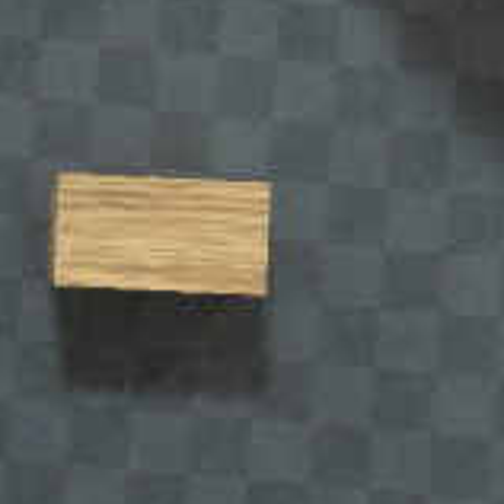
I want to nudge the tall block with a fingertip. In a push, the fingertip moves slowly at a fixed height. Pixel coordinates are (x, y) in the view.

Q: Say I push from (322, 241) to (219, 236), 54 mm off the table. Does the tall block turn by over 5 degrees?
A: No.
